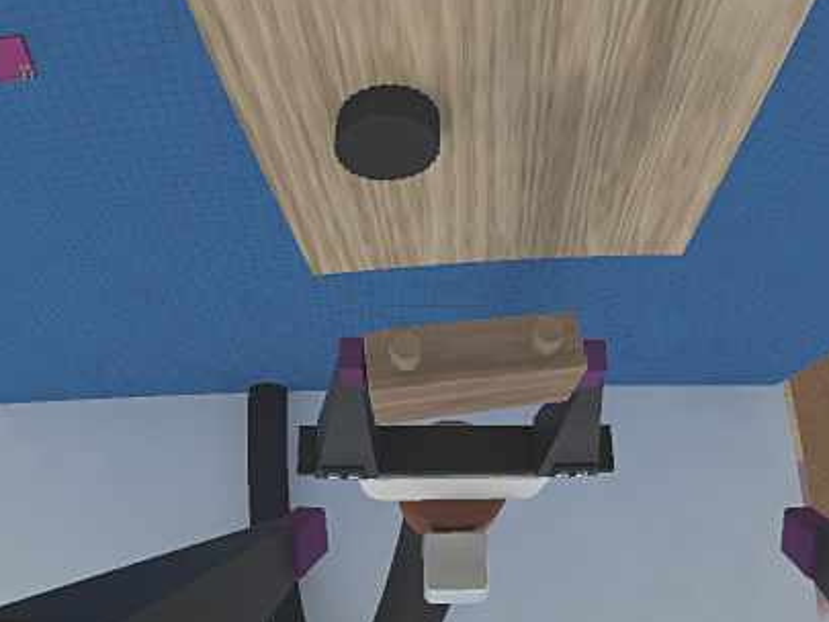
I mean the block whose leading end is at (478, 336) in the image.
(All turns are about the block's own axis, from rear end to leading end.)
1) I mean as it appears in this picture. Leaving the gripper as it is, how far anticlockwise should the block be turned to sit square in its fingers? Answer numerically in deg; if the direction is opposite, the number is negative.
-8
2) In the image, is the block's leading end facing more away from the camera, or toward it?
Toward
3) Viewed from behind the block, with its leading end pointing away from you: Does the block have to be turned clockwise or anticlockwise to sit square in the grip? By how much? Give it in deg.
Anticlockwise, 8°
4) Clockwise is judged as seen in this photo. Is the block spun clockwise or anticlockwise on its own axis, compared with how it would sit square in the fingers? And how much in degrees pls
Anticlockwise, 8°
